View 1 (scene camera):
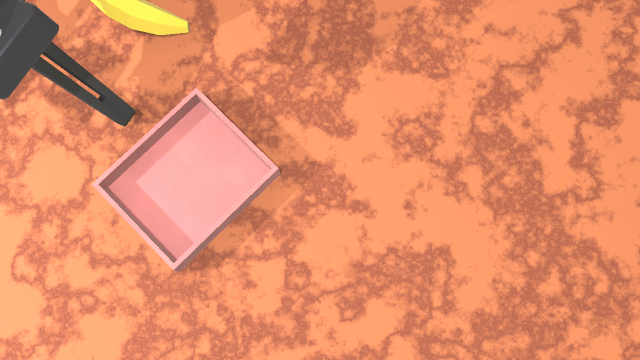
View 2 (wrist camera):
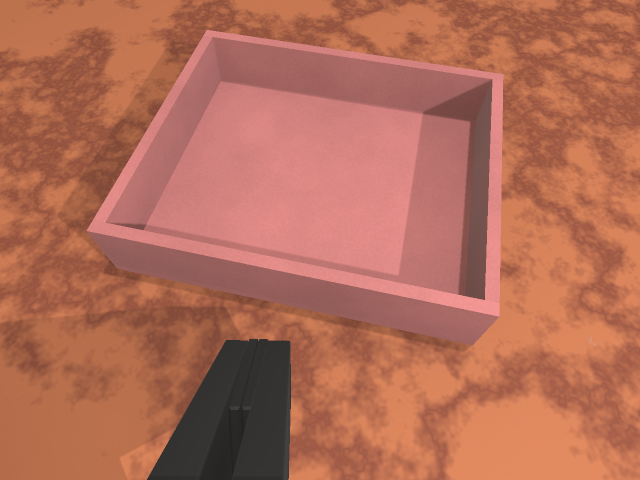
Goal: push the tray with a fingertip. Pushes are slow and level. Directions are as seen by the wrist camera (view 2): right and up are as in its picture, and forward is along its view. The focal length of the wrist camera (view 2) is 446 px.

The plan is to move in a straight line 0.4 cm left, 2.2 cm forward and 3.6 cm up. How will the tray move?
It slides, and turns clockwise by about 5° (seen from above).
